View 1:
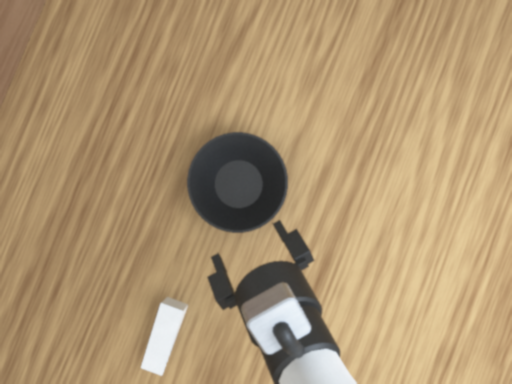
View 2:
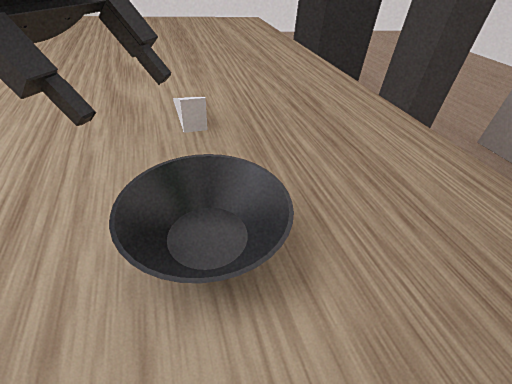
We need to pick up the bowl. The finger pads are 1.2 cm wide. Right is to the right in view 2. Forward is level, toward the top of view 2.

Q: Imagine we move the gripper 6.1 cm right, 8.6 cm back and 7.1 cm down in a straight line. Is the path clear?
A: No
